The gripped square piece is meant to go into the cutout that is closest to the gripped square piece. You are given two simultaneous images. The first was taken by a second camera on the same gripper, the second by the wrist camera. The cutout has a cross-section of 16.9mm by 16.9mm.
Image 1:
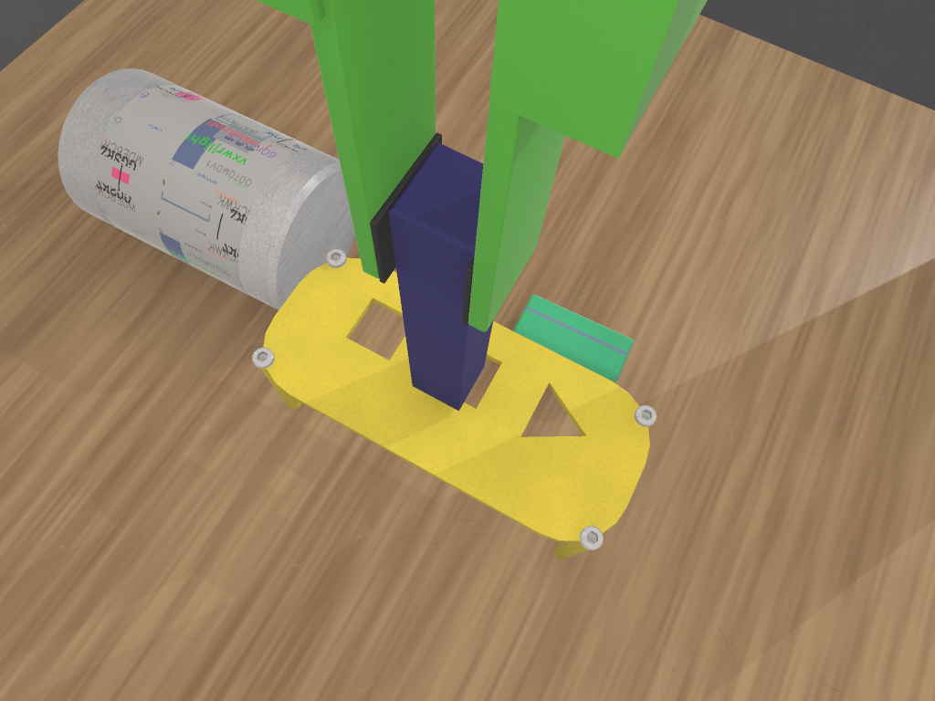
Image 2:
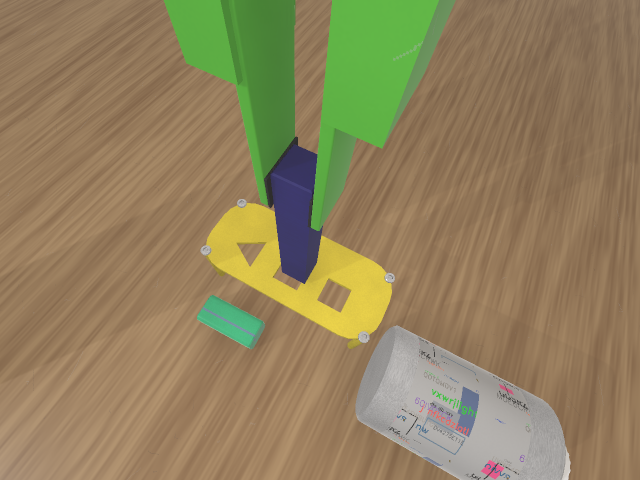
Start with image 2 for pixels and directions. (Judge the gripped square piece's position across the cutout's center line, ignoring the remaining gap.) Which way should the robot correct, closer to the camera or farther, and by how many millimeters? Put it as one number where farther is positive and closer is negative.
-2.1 mm
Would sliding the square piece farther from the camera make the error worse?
Yes
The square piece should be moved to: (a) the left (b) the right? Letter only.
a
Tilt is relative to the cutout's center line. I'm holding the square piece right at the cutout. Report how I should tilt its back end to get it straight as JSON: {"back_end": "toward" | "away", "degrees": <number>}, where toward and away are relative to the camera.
{"back_end": "toward", "degrees": 1.7}
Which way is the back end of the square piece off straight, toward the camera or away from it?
Away from the camera, by 1.7°.
